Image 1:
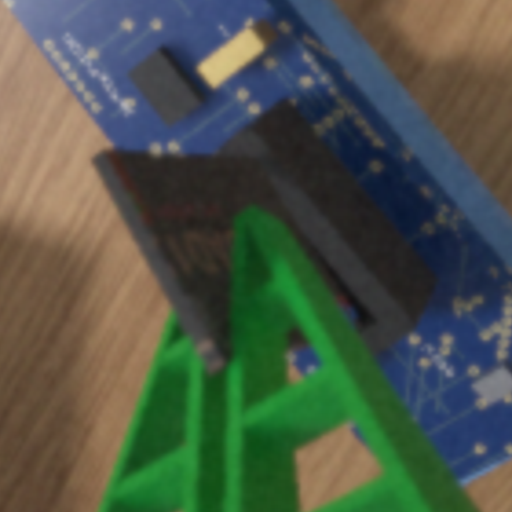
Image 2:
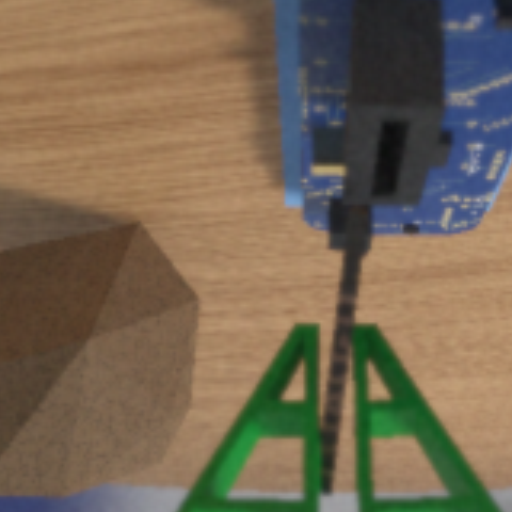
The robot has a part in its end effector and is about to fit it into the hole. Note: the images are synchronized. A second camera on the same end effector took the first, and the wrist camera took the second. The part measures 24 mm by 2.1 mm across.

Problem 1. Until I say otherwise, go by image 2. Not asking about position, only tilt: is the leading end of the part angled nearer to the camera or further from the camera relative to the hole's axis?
Nearer

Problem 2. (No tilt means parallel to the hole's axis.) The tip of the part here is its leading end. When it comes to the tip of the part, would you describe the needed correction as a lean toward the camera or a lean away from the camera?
Away

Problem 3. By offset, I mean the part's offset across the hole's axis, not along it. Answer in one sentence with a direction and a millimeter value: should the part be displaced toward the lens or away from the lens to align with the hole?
It should be displaced 1 mm toward the lens.

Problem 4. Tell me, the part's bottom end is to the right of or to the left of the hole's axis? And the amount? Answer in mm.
Left, 3 mm

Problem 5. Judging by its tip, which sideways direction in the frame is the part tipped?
Right

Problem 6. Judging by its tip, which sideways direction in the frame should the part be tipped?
Left
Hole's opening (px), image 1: [304, 251]
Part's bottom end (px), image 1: [302, 245]
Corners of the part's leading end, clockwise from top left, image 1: [243, 166], [257, 156], [363, 326], [349, 336]
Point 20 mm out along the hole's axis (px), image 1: [248, 324]
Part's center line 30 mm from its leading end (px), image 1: [165, 258]
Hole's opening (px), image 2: [388, 162]
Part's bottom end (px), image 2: [359, 208]
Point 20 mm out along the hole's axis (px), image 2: [387, 325]
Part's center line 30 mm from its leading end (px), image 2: [328, 451]
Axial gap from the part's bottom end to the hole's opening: 5 mm
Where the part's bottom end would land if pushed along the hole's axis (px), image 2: [360, 166]
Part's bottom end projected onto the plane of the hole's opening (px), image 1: [315, 227]

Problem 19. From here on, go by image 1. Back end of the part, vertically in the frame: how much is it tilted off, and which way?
19°, up

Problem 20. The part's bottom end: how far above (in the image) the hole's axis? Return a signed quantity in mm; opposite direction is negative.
3
